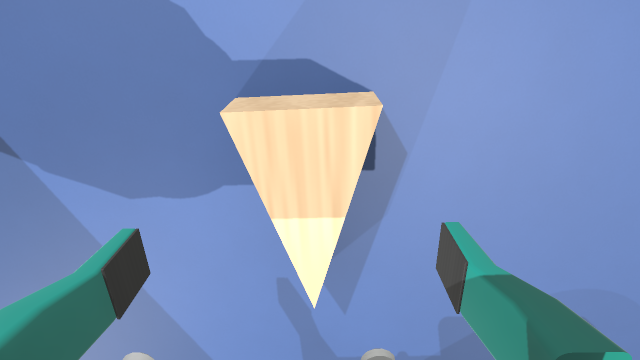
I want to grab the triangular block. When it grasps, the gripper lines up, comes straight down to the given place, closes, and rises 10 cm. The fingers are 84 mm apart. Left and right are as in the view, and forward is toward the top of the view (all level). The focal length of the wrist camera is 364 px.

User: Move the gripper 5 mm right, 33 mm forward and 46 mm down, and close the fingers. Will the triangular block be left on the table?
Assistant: No

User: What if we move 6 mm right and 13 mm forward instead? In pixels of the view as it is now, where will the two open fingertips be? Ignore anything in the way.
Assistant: (156, 210) and (465, 204)

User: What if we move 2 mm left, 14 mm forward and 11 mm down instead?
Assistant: (145, 190) and (427, 184)

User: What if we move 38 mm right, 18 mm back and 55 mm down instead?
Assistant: (293, 212) and (482, 208)

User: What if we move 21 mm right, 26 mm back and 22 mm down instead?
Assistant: (242, 274) and (468, 270)
